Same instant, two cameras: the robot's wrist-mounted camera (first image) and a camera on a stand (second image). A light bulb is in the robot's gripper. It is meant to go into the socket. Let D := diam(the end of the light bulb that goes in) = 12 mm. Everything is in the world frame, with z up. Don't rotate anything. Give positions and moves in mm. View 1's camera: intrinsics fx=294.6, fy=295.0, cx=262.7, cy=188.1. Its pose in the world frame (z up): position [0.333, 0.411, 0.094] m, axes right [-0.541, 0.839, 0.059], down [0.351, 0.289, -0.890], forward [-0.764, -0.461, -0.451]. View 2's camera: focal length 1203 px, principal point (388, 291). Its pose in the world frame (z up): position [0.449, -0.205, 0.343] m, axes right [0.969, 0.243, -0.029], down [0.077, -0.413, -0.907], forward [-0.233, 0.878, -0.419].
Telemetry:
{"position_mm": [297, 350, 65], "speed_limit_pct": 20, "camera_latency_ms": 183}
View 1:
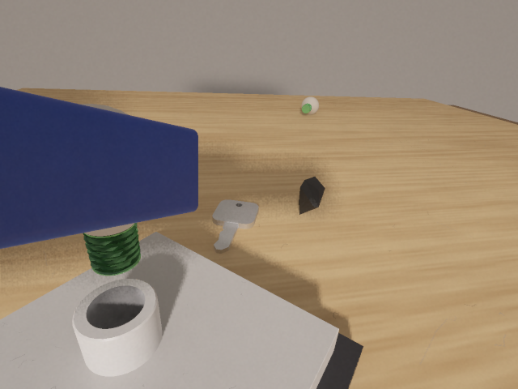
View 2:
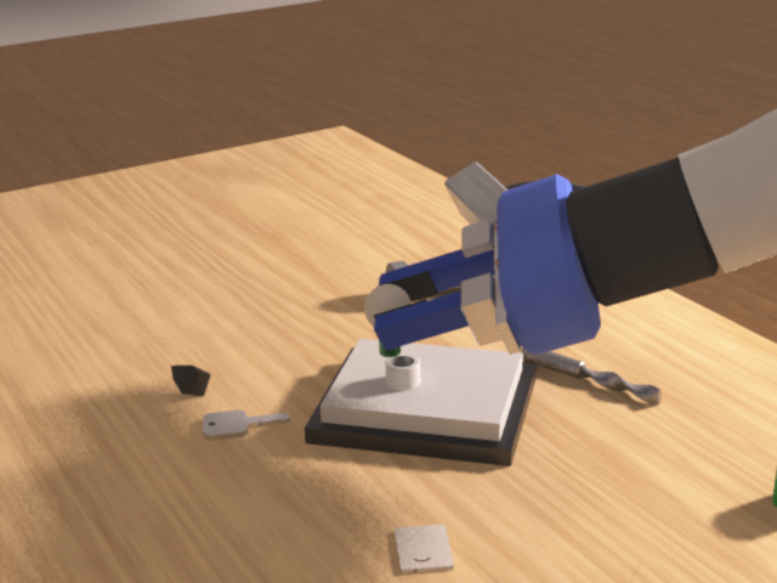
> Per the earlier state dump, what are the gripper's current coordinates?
[297, 350, 65]
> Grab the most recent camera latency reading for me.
183 ms
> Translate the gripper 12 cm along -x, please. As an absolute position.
[177, 350, 65]
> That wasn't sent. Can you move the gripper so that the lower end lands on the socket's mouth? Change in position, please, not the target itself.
[5, 6, -8]
